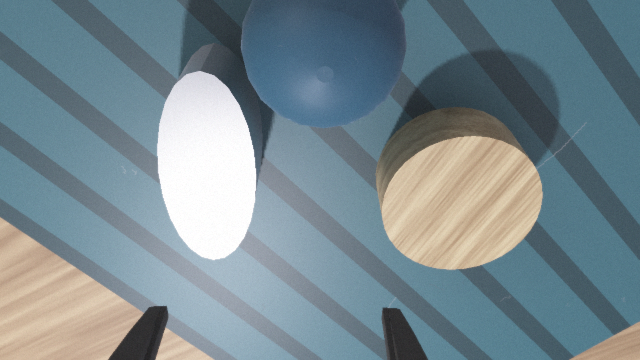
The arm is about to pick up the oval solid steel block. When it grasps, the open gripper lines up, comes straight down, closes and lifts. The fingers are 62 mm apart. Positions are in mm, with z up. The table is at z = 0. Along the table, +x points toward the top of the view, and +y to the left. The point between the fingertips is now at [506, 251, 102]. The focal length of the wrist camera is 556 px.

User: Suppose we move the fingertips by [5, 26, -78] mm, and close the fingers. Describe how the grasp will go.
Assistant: It's held firmly, and lifts cleanly.
